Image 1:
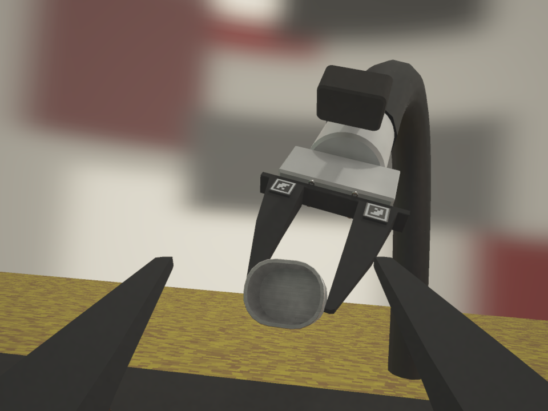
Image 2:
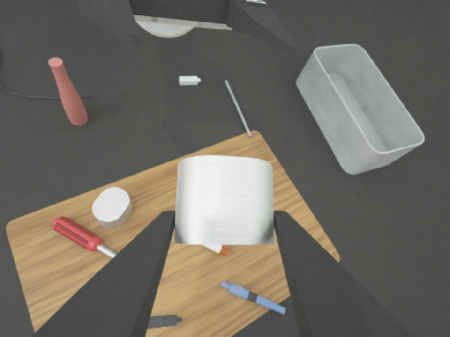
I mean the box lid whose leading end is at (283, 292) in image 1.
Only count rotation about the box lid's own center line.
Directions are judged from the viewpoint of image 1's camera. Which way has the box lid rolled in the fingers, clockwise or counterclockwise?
Counterclockwise
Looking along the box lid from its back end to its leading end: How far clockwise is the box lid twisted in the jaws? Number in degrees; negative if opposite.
+13
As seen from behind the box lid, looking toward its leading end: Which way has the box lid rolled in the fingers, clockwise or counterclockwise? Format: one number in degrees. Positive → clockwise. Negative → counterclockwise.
+13
